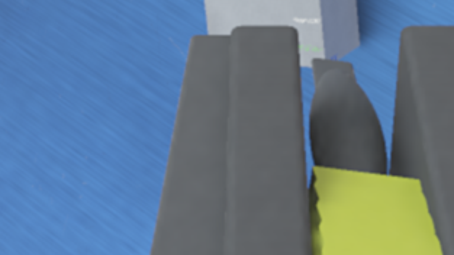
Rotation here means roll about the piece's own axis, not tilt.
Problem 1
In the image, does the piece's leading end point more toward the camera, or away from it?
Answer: Away

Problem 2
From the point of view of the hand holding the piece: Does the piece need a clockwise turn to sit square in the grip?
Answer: No

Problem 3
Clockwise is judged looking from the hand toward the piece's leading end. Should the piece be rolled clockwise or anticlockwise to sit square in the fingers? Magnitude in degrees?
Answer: 8 degrees anticlockwise
